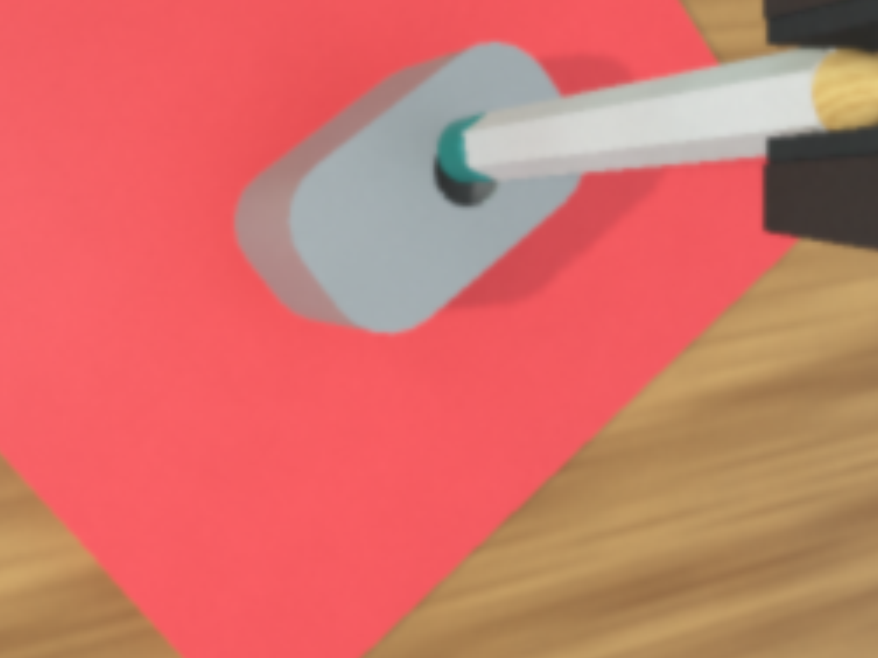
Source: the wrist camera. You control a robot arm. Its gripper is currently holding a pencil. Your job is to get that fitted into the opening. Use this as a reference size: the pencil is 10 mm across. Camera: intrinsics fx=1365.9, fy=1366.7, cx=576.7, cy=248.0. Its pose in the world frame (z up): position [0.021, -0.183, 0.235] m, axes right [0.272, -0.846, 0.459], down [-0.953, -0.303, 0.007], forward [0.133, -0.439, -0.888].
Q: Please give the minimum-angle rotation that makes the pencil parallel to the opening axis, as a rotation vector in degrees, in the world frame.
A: [0, 0, 0]
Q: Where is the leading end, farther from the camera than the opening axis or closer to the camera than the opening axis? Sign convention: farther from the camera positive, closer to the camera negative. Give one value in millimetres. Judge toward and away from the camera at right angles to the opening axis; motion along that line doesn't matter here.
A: -1
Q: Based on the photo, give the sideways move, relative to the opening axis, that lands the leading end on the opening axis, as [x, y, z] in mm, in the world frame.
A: [-2.6, -2.0, 0.0]
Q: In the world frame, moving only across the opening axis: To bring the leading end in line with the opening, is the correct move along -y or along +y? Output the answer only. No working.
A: -y
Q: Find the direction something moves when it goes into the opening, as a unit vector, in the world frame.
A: [0.00, 0.00, -1.00]
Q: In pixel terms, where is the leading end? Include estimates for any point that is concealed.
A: x=465, y=150
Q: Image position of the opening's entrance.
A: x=467, y=171
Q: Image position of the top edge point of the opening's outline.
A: x=462, y=136
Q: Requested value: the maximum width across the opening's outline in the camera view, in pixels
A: 70 px
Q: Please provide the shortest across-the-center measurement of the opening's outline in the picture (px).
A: 64 px
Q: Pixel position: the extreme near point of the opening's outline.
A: x=435, y=175
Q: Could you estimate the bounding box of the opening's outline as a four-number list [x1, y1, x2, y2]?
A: [434, 136, 499, 206]
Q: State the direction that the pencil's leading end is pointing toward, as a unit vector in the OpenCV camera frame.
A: [-0.46, -0.01, 0.89]
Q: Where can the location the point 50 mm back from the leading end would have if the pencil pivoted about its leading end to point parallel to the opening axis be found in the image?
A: x=624, y=127
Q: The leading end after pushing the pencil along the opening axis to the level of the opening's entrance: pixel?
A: x=460, y=151
